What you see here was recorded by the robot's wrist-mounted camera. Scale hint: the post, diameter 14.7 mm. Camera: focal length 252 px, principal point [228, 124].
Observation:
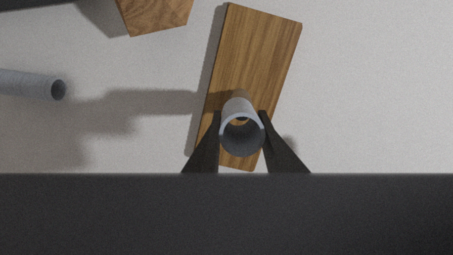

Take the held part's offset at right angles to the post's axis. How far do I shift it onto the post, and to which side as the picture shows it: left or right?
2.6 mm to the right

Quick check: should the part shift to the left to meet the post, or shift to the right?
It should shift to the right.

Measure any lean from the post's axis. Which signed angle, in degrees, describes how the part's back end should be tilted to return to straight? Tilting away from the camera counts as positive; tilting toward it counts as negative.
+8°
